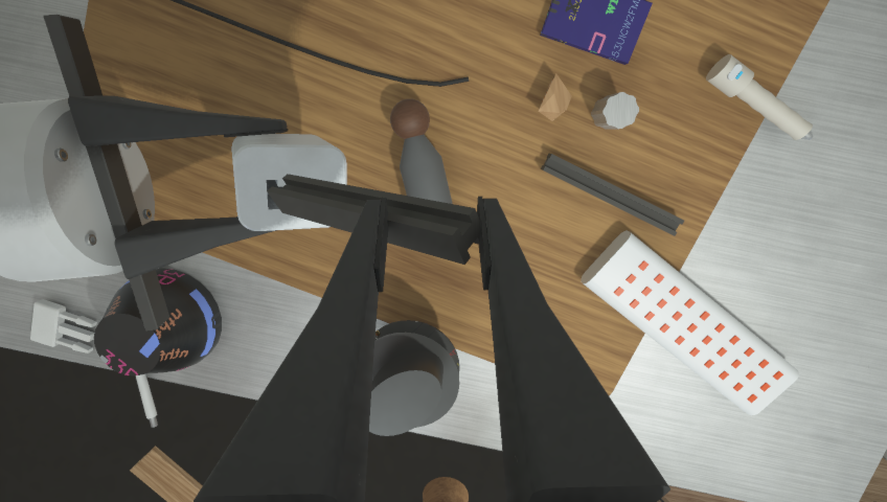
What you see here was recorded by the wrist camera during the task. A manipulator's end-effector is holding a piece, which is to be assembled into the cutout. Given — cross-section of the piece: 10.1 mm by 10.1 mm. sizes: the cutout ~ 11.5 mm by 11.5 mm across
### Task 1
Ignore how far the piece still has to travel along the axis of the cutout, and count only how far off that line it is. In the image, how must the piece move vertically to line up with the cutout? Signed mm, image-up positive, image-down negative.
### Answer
-3 mm

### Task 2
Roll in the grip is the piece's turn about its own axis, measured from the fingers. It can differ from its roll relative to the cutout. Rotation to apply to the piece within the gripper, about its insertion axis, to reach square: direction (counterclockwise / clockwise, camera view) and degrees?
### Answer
clockwise, 29°

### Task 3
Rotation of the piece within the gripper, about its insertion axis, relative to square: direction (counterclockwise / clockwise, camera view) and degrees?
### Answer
counterclockwise, 29°

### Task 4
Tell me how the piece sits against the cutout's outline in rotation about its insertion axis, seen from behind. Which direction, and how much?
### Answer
Counterclockwise, 32 degrees

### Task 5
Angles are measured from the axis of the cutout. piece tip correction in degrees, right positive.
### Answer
25
